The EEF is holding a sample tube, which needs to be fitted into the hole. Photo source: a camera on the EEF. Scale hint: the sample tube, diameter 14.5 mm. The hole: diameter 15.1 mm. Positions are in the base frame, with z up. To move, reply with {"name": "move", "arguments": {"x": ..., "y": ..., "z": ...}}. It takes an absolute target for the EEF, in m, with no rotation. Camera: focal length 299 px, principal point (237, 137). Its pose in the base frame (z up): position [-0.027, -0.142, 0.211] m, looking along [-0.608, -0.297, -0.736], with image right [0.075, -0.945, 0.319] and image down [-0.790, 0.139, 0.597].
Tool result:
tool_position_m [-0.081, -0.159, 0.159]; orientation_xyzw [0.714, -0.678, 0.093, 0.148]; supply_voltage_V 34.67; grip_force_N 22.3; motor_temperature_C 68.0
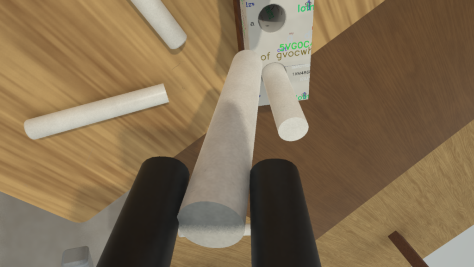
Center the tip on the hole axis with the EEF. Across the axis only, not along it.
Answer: {"name": "move", "arguments": {"x": -0.069, "y": -0.174, "z": 0.163}}
